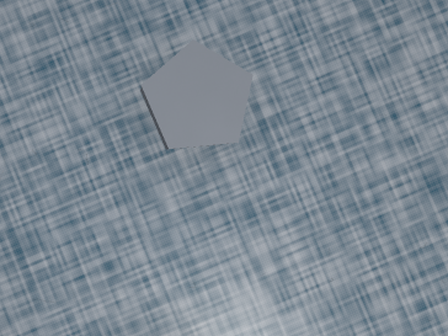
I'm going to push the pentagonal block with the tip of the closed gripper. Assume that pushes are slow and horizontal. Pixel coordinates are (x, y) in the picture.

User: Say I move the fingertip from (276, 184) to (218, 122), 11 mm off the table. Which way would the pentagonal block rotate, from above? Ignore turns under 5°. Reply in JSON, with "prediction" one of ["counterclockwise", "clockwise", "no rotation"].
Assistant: {"prediction": "no rotation"}
